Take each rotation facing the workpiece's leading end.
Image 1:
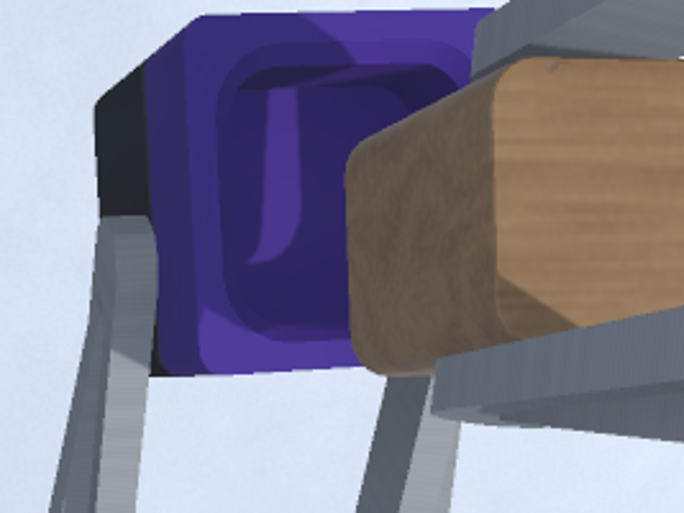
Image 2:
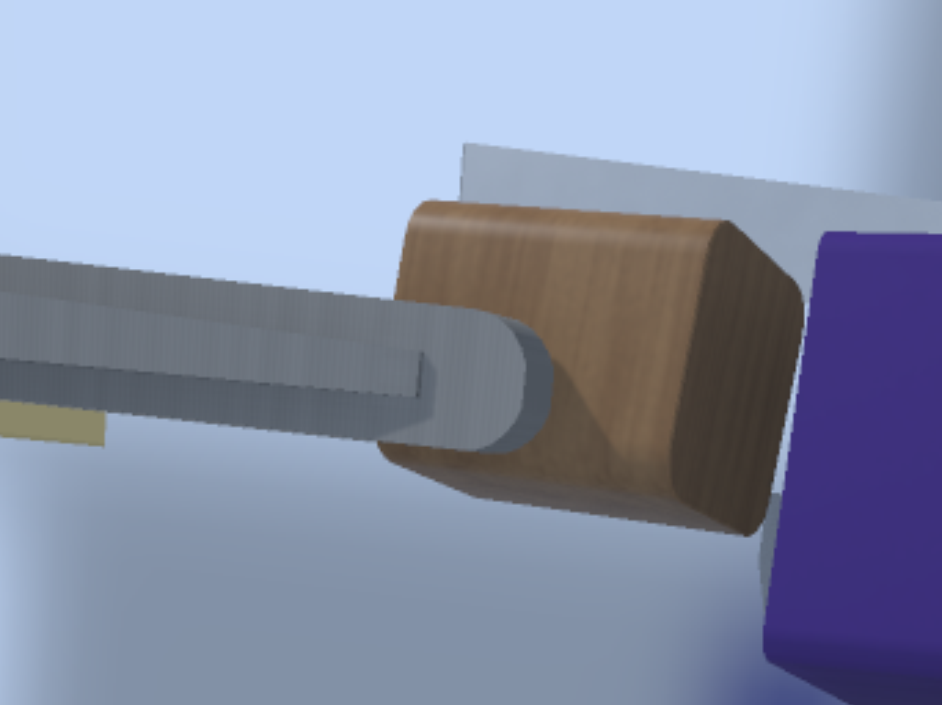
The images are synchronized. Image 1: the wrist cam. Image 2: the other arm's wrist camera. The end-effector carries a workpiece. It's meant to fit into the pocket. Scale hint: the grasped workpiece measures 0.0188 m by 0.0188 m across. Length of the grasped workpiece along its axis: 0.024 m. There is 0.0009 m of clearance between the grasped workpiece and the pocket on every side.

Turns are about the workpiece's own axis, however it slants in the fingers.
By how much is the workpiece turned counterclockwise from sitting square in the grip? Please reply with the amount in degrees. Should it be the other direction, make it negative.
-9
